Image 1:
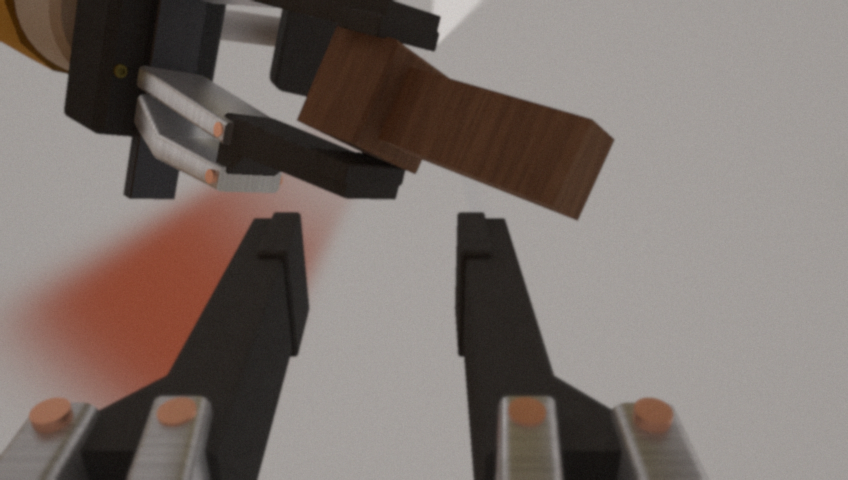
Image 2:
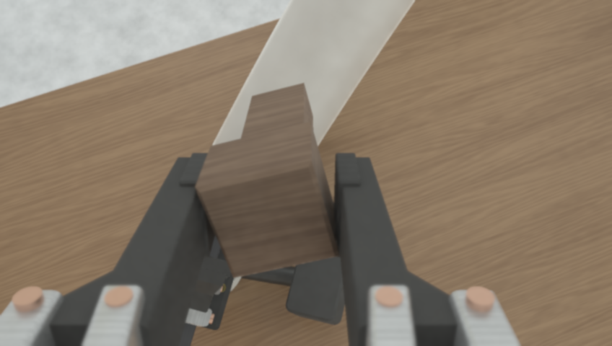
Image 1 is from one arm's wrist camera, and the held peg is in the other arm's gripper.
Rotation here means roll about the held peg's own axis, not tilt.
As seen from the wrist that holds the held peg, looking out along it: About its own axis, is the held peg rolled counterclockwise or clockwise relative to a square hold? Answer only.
Counterclockwise

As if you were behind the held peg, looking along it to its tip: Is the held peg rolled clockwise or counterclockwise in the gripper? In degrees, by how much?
15° counterclockwise

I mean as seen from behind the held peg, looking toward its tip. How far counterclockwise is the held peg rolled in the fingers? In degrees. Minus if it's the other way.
15
